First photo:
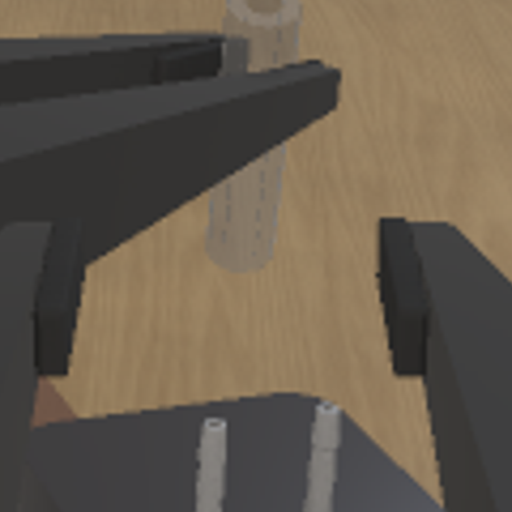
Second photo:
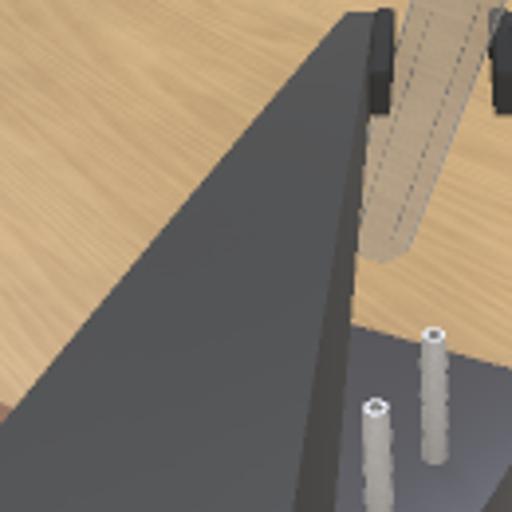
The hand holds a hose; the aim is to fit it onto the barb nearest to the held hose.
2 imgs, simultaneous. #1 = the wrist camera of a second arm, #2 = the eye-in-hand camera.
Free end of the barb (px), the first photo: (215, 423)
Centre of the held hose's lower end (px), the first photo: (239, 250)
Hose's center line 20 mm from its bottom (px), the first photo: (249, 153)
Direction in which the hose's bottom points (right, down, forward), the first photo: [-0.07, 0.70, 0.71]
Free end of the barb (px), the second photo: (375, 407)
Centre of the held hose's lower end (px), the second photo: (375, 232)
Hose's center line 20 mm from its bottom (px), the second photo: (411, 133)
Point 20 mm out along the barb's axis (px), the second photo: (371, 297)
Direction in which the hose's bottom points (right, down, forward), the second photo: [-0.26, 0.72, 0.64]
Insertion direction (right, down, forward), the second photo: [0.00, 0.92, 0.40]
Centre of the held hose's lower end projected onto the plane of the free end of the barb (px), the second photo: (381, 400)
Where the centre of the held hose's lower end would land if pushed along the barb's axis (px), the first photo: (225, 422)

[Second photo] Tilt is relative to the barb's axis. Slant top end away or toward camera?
away

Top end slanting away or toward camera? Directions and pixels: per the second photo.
toward

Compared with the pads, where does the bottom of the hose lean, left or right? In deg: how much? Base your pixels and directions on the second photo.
15 deg left

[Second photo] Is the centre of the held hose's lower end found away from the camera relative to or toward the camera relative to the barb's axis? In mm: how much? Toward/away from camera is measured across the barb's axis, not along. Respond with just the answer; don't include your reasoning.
1.6 mm away

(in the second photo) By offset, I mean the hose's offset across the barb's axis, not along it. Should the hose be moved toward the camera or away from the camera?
toward the camera

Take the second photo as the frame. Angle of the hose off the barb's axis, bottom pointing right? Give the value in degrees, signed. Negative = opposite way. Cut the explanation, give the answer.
-14

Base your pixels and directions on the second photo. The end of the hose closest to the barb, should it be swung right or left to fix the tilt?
It should be swung right.
